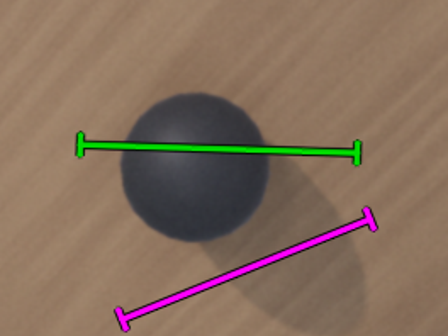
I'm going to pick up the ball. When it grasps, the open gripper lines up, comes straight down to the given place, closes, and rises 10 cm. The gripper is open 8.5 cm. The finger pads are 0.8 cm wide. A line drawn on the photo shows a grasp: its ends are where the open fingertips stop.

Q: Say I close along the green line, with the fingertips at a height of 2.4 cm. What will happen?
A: It's held firmly, and lifts cleanly.
